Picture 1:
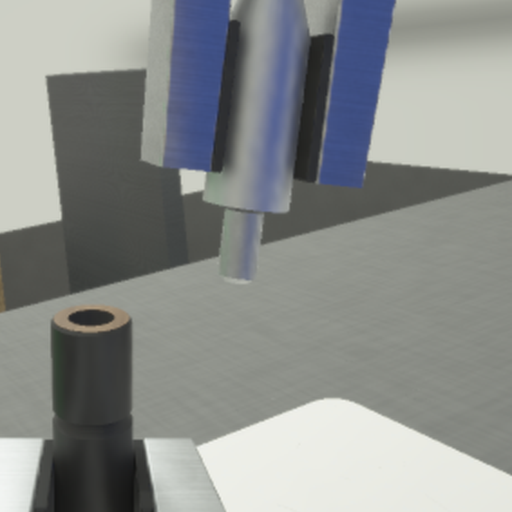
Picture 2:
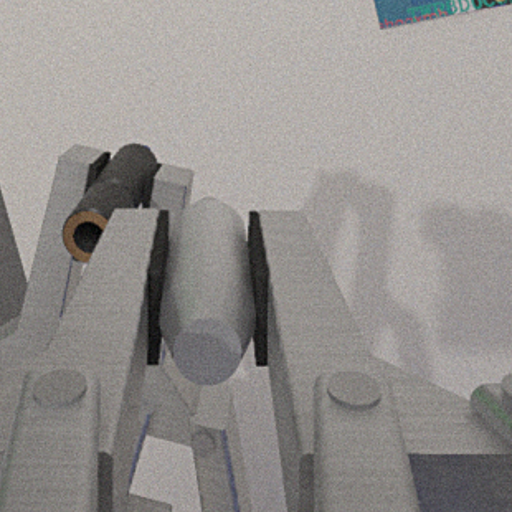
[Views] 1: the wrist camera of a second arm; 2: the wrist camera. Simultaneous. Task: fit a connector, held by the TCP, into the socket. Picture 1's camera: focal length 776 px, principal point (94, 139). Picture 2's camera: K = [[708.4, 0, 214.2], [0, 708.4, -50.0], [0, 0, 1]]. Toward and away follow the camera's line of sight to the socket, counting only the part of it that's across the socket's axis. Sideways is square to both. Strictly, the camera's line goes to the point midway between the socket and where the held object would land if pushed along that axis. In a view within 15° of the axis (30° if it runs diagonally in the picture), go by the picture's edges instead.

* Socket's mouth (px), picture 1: (91, 317)
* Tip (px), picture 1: (235, 281)
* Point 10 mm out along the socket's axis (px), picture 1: (90, 242)
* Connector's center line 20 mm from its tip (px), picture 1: (253, 142)
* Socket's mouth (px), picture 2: (89, 237)
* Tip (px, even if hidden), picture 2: (208, 210)
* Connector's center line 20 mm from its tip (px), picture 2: (208, 263)
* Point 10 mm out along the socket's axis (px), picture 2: (70, 266)
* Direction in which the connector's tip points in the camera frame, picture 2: [0.00, -0.02, 1.00]
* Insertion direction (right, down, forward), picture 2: [0.14, -0.09, 0.99]
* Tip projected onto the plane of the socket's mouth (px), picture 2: (209, 207)
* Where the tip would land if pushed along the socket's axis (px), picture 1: (235, 288)

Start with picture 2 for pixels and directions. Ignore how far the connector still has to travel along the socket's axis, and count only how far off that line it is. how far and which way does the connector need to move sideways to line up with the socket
16.9 mm left

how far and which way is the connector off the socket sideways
16.9 mm right

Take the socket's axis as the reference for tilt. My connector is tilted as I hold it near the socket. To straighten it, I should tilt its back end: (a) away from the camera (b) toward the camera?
a

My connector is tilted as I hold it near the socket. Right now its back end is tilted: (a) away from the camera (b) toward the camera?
b

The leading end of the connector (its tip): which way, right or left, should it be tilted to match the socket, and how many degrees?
Right, 6°

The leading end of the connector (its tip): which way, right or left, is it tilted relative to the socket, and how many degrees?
Left, 6°

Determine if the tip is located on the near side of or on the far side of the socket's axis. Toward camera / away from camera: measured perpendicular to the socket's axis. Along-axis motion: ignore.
Near side

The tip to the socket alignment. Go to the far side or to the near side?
Far side
